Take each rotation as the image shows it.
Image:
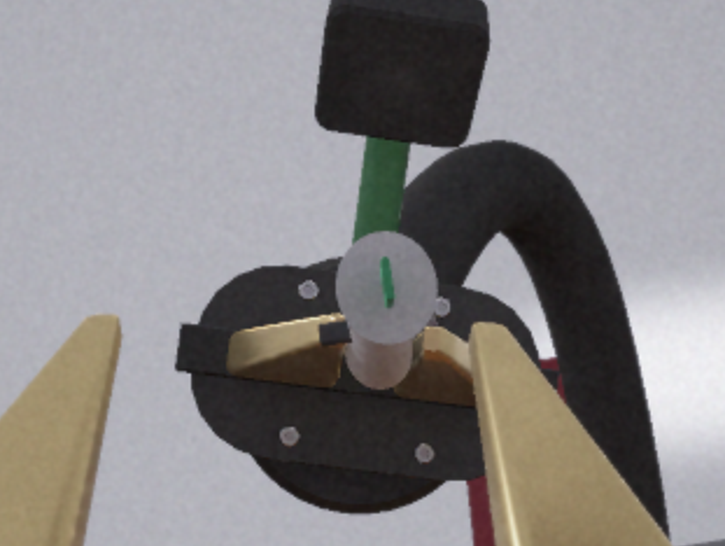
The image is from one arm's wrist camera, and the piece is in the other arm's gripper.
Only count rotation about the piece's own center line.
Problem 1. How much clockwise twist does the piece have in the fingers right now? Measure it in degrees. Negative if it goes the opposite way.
-15.0
